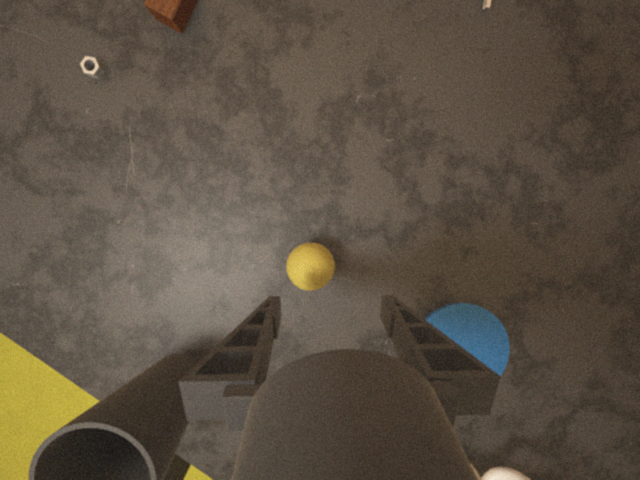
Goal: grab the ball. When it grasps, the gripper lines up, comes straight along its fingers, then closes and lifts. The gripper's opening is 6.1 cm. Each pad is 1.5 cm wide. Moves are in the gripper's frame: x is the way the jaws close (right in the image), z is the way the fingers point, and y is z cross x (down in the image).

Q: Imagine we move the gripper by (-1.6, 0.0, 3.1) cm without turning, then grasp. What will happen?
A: The fingers miss it, and close on air.
